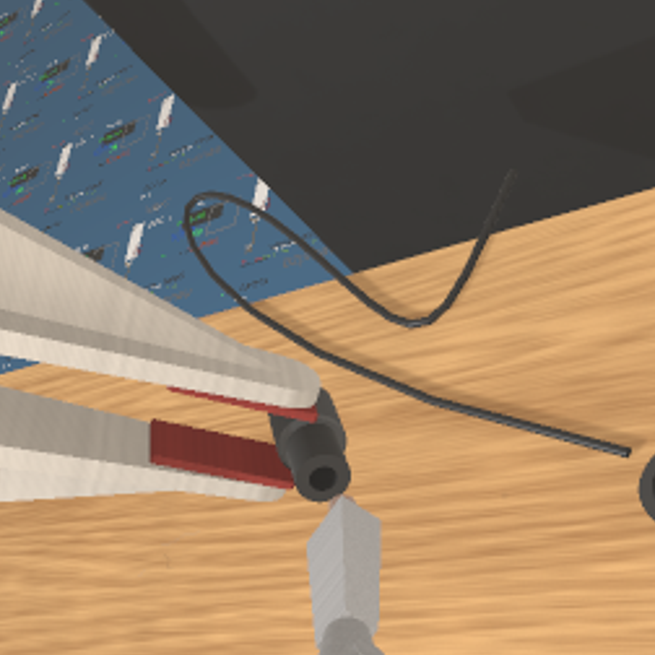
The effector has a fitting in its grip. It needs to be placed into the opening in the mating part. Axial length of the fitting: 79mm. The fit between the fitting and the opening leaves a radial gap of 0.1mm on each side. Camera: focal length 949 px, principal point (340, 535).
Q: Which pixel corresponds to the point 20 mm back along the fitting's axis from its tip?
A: (344, 561)
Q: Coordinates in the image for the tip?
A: (342, 507)
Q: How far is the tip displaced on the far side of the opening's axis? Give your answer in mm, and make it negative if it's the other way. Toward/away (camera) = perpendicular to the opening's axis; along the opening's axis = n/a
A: 0
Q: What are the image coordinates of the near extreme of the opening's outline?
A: (319, 467)
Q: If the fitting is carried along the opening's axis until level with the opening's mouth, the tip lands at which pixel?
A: (331, 474)
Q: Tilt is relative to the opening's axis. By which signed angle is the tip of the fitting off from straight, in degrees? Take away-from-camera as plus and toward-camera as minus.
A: +15°
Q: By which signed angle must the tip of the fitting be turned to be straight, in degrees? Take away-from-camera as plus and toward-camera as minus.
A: -15°
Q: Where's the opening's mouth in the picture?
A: (323, 478)
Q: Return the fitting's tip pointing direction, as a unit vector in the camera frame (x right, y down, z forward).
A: [-0.01, -0.43, 0.90]
